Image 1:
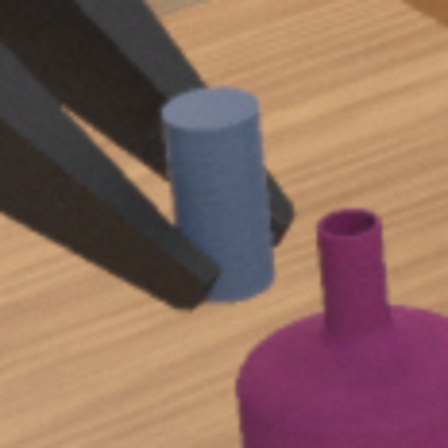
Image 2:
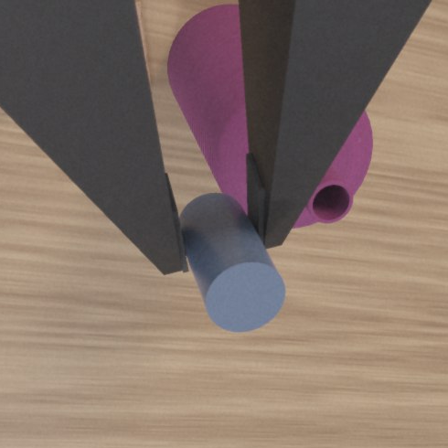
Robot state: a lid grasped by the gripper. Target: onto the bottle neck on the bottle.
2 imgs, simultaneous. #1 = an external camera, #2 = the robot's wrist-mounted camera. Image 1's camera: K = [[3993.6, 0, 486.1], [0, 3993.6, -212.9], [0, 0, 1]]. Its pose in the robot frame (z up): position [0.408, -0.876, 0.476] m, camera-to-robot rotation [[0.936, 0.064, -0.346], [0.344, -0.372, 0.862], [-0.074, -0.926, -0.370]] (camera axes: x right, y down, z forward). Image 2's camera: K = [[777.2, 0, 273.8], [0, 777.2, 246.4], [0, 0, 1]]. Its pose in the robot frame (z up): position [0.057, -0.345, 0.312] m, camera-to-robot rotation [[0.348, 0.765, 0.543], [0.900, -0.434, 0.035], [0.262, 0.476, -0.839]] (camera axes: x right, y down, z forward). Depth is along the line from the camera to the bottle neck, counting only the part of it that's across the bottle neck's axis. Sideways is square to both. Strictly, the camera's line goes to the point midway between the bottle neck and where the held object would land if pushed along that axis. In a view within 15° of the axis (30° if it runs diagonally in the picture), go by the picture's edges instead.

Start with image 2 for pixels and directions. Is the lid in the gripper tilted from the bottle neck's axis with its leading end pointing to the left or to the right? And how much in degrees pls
1 degree left

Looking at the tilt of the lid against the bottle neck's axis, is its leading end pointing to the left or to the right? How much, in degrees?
1 degree left

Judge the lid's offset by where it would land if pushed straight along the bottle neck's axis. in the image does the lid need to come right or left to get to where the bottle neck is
right

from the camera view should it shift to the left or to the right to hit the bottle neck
to the right
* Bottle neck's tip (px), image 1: [348, 223]
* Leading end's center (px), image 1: [228, 281]
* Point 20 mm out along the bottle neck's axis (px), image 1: [338, 118]
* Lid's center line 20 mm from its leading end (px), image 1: [217, 173]
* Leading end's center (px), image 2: [211, 224]
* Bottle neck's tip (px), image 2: [331, 202]
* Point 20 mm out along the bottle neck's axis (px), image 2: [361, 242]
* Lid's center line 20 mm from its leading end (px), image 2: [232, 267]
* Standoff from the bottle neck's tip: 2 mm
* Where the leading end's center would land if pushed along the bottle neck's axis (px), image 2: [209, 219]
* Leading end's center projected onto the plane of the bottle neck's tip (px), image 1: [229, 294]

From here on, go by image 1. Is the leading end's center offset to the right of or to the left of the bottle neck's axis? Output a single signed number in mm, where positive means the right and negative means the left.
-21
